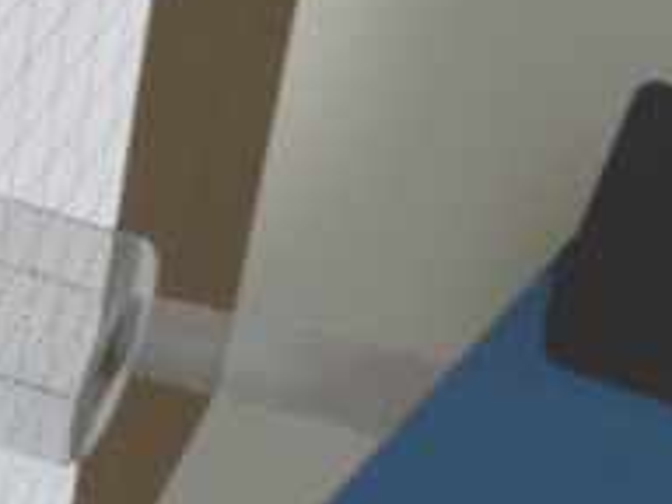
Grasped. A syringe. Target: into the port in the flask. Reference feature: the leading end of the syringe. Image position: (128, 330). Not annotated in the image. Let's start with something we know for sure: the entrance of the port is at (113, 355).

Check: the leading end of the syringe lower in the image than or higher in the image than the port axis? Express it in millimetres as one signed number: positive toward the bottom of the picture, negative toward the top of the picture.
-1.4
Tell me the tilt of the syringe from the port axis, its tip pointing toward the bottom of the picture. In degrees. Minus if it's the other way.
4
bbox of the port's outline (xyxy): [92, 303, 135, 407]
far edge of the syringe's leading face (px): (136, 333)
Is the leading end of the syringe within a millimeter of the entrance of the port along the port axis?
yes
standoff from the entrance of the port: 0.3 mm
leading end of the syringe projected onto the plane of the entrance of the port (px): (122, 329)
